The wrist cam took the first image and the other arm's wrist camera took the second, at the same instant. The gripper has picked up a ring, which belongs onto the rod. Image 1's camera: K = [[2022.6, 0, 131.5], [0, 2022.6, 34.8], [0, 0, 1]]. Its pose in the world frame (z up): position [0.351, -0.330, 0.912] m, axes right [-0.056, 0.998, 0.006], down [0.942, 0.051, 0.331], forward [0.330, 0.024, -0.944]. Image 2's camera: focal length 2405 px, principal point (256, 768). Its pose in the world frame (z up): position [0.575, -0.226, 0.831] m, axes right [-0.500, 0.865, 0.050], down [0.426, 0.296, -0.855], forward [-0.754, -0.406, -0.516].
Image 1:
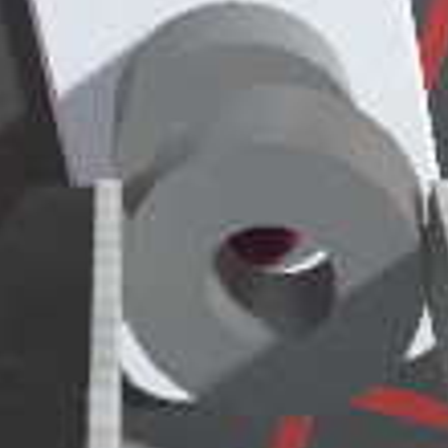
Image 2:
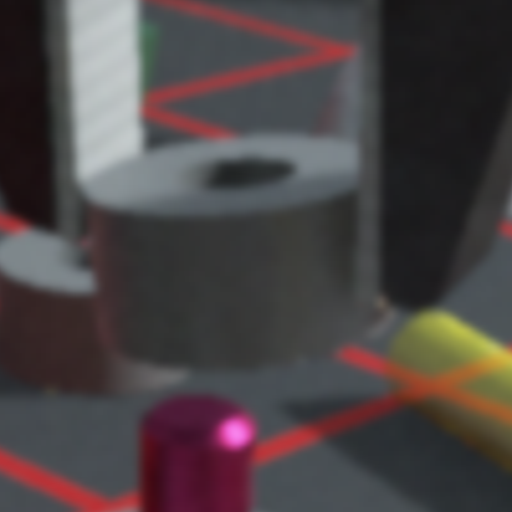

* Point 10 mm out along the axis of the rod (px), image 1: (257, 278)
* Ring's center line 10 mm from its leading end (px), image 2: (235, 198)
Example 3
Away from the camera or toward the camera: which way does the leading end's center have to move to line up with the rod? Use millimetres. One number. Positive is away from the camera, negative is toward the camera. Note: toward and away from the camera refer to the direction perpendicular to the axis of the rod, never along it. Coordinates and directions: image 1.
3
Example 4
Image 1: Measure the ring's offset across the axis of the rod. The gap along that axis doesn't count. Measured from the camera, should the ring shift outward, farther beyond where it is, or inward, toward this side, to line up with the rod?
Outward
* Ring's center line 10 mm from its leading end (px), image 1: (272, 273)
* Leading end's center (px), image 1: (281, 218)
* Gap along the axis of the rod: 6 mm
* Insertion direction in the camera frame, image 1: [-0.01, -0.33, 0.94]
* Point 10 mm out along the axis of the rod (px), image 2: (203, 289)
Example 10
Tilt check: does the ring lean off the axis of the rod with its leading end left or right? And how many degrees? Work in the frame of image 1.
Right, 8 deg
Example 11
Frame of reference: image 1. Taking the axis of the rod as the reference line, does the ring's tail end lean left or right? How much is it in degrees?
Left, 8 deg
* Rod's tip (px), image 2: (198, 410)
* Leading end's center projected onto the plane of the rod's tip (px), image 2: (242, 401)
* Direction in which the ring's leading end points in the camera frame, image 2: [0.08, 0.88, 0.47]
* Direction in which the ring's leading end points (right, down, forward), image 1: [0.13, -0.33, 0.93]
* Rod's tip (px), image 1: (249, 225)
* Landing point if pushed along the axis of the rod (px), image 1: (275, 185)
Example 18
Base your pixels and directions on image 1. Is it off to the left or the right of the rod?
right
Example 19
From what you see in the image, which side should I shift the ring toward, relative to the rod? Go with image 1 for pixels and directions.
The left
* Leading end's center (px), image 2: (246, 325)
